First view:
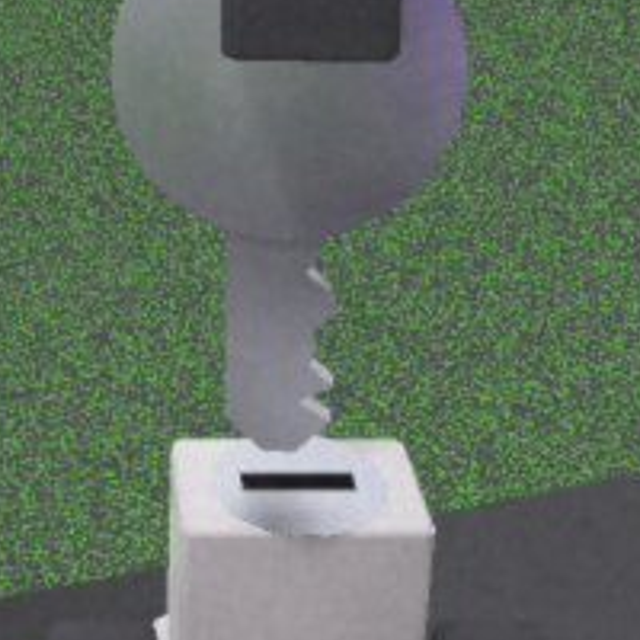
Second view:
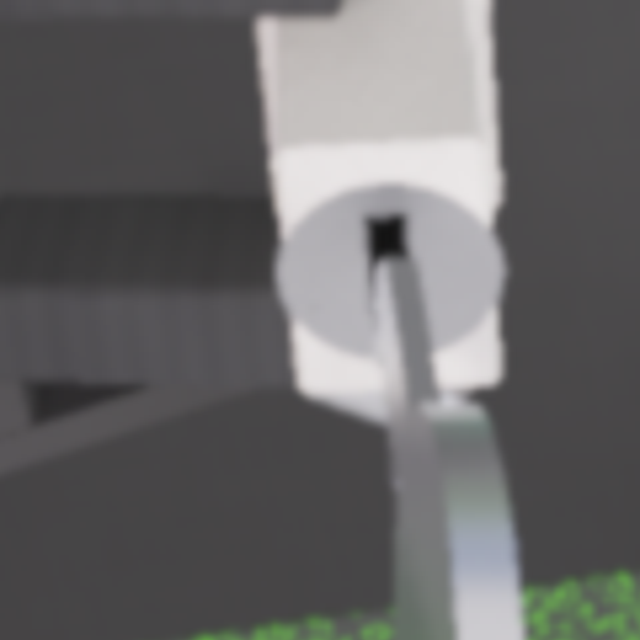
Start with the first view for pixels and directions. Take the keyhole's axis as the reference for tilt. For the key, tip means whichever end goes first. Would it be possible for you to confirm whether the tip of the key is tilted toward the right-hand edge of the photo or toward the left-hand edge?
It is tilted toward the right-hand edge.
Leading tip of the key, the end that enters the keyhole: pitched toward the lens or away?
Toward the lens
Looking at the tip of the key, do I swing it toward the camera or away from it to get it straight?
Away
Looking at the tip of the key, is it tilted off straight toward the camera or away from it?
Toward
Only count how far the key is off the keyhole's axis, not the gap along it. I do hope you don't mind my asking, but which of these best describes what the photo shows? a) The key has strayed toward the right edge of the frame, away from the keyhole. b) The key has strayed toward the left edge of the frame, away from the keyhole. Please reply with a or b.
b
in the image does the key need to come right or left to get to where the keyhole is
right
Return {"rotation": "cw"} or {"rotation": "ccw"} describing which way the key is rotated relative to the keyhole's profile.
{"rotation": "cw"}
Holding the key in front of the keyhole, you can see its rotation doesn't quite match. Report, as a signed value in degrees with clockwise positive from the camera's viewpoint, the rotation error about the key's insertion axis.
+7 degrees
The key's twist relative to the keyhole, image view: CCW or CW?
CW
